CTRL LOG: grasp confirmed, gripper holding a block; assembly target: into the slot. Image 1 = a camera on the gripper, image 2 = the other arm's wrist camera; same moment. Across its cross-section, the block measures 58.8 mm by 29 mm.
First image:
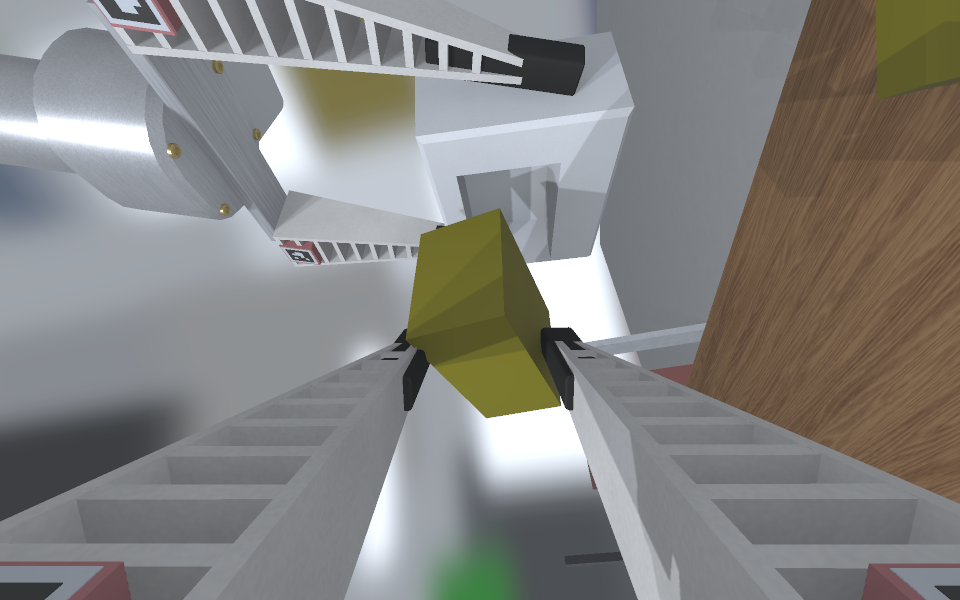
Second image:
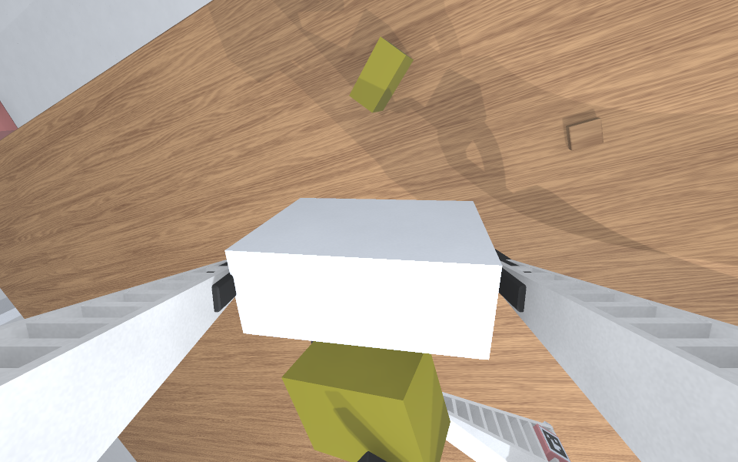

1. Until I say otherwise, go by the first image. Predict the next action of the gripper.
Swing the block's rear end 2° right and 16° away from the camera, pivoting on its leading end. Turn it 16° clockwise, as seen from its rear end. Shift the block 10 mm right. Then slide it straight in.

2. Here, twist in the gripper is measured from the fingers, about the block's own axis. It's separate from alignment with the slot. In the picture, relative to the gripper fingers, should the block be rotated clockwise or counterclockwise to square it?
It should be rotated clockwise.
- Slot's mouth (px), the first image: (511, 224)
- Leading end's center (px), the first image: (491, 276)
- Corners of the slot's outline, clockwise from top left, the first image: (456, 176), (561, 162), (550, 258), (477, 267)
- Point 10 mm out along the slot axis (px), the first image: (514, 245)
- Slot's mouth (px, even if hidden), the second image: (355, 302)
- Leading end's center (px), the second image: (352, 360)
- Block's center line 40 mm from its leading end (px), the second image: (378, 431)
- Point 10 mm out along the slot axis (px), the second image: (356, 321)
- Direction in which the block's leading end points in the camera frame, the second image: [-0.29, -0.92, -0.26]
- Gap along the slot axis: 22 mm
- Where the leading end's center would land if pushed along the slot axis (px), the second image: (349, 316)
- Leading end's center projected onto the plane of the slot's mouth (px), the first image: (487, 227)

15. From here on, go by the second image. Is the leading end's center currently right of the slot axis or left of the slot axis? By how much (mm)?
Left, 3 mm

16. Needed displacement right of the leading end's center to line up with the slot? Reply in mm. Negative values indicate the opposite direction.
3
